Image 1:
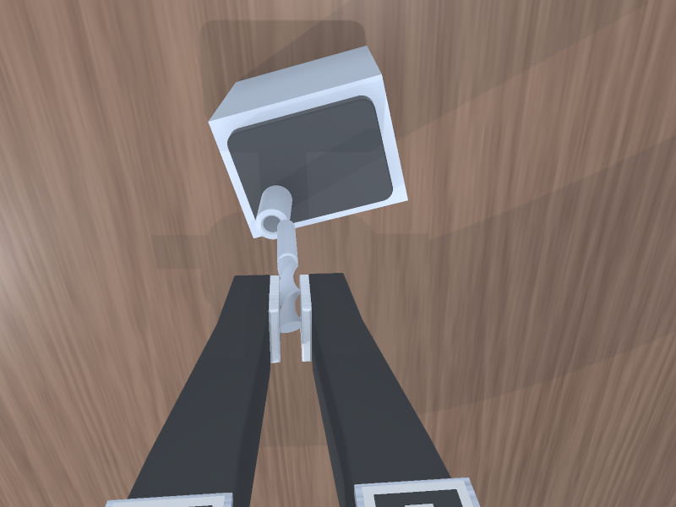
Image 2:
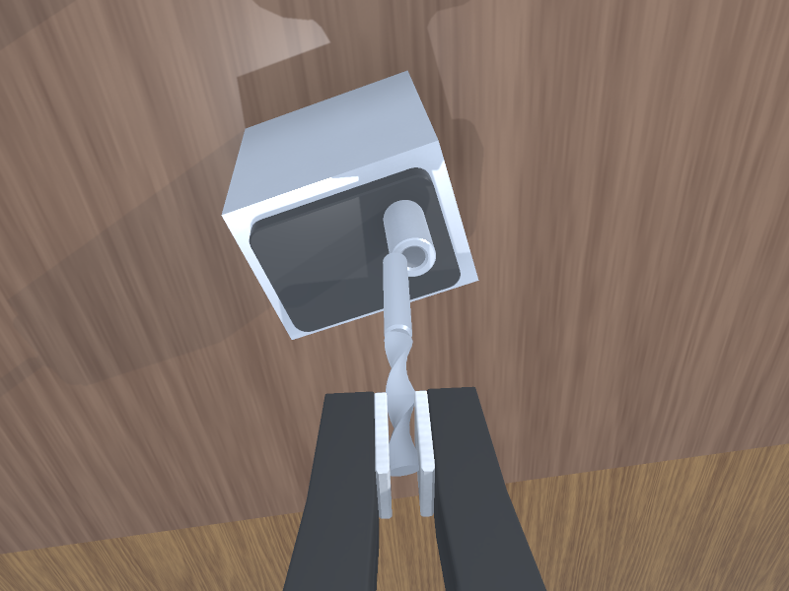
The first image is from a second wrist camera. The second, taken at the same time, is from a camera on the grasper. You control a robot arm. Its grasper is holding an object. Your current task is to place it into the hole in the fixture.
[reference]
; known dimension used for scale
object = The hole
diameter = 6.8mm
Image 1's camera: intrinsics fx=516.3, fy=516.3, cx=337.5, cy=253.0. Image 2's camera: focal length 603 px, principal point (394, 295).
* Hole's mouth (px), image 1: (272, 224)
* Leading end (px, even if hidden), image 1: (286, 227)
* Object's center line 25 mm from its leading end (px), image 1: (287, 256)
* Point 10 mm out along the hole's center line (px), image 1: (269, 237)
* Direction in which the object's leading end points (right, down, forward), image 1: [-0.11, -0.43, 0.90]
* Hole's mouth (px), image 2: (413, 258)
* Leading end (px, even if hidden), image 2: (395, 260)
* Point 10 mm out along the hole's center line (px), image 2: (418, 278)
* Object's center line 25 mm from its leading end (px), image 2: (397, 323)
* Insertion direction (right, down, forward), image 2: [-0.10, -0.58, 0.81]
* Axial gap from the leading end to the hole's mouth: 1.0 mm
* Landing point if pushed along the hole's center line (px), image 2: (394, 258)
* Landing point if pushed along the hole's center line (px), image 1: (286, 225)

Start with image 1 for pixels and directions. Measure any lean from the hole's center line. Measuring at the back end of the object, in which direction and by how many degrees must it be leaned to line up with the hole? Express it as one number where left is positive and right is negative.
+4°

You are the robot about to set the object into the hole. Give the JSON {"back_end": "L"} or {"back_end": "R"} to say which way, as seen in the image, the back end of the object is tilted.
{"back_end": "R"}

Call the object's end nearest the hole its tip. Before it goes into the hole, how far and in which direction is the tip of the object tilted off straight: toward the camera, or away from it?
5° away from the camera

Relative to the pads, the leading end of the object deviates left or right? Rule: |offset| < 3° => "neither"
neither

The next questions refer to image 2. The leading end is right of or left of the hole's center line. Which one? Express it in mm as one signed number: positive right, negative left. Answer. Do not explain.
-5.1

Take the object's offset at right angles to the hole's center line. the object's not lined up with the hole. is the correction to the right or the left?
to the right
